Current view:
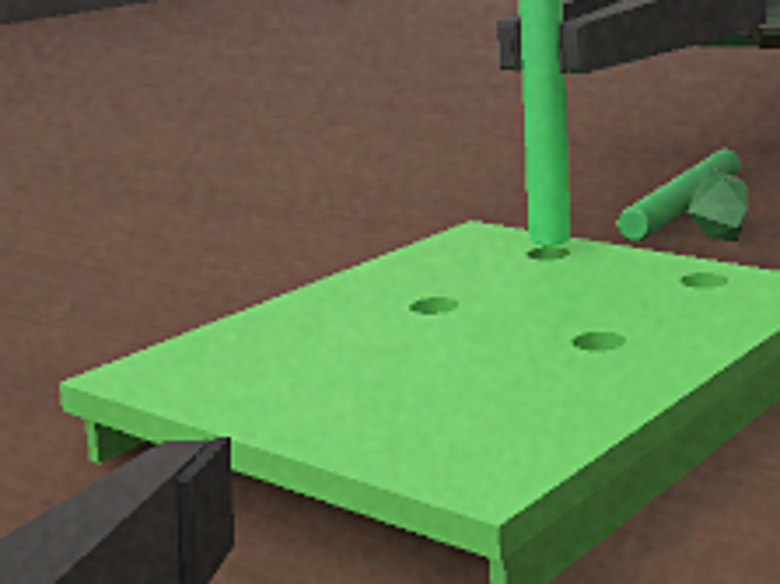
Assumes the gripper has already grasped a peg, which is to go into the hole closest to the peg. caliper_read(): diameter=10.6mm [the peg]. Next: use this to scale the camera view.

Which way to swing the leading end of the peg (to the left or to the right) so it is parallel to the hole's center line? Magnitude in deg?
0°
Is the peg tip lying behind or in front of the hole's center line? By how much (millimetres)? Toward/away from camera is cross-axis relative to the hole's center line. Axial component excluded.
Can't tell exactly from this view: probably between 12.0 mm in front and 1.0 mm behind. I'd look again from closer, or from another side.
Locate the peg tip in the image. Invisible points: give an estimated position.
[550, 240]
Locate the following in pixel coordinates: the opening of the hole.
[548, 253]
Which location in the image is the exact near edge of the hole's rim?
[548, 260]
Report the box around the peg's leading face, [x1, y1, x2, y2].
[532, 235, 567, 245]
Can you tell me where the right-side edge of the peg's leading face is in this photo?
[567, 239]
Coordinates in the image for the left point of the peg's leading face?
[532, 241]
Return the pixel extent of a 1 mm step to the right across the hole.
3.9
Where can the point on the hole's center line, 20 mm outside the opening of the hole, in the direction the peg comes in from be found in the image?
[545, 177]
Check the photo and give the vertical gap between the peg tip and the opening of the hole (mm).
4.1
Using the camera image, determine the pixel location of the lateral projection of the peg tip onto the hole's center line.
[547, 238]
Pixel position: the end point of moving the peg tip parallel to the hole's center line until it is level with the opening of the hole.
[550, 255]
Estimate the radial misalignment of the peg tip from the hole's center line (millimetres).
2.3
